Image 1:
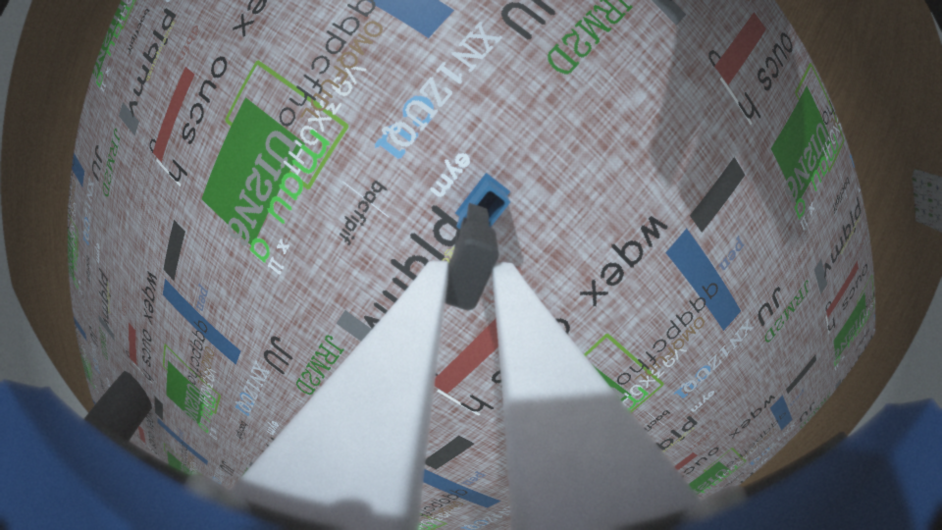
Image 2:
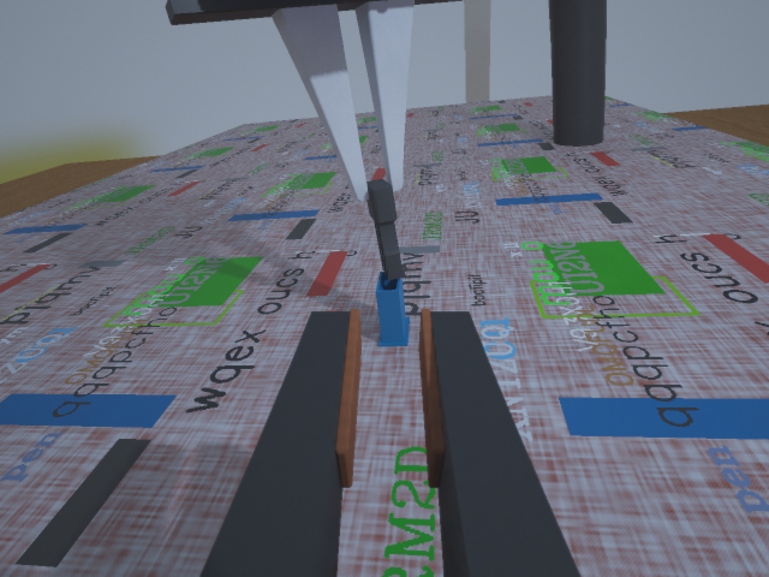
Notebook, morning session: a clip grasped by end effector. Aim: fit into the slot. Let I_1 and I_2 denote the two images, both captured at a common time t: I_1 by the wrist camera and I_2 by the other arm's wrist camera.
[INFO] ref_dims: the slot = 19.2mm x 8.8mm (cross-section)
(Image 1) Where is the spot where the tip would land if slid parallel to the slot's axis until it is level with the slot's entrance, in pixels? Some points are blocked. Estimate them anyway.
(471, 223)

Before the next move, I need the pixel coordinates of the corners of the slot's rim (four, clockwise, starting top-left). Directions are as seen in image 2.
(381, 272), (398, 271), (396, 289), (378, 290)

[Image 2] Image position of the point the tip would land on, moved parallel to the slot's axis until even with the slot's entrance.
(393, 275)

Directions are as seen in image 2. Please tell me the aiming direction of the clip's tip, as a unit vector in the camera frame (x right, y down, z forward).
[0.16, 0.90, 0.40]

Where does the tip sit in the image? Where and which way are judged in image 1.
(471, 223)

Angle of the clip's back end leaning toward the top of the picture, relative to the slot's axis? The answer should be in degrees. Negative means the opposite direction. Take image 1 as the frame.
-6

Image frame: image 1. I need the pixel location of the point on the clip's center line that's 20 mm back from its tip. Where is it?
(470, 242)

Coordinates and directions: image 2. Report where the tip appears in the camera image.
(392, 273)

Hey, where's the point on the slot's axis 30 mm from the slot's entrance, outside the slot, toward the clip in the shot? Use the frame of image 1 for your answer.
(484, 233)

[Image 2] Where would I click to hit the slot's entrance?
(388, 280)

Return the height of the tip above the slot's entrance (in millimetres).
1 mm

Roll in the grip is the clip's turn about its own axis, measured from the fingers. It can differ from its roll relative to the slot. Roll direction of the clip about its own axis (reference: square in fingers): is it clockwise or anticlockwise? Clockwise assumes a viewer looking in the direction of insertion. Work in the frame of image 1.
clockwise

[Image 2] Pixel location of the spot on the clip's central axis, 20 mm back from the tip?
(386, 236)

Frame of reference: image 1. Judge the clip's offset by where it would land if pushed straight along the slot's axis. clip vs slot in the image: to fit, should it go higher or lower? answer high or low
high

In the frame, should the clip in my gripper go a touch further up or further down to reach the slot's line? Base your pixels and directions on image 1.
up

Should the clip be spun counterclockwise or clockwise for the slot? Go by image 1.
Clockwise

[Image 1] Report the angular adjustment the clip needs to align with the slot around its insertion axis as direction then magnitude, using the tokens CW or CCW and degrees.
CW 17

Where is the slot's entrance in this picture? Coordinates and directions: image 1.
(483, 214)

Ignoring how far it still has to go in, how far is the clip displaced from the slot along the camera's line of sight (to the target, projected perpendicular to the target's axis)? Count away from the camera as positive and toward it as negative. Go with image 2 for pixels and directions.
+6 mm

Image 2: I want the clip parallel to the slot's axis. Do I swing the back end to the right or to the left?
right

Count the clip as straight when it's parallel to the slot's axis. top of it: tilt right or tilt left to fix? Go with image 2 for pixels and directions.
right
